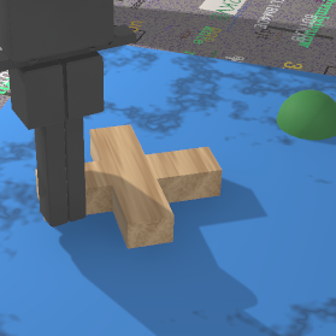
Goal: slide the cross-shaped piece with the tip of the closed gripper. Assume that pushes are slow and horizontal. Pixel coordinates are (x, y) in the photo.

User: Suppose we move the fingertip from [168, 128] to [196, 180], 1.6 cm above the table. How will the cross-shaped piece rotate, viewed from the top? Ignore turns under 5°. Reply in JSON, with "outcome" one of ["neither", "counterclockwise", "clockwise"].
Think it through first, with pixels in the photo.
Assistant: In the photo, it goes mostly down.
The center of mass is at [129, 182]. Projected to the push's height, it's at [129, 175].
The push's line passes right of the center of mass.
Pushing down, right of the center of mass, turns it clockwise.
Answer: {"outcome": "clockwise"}
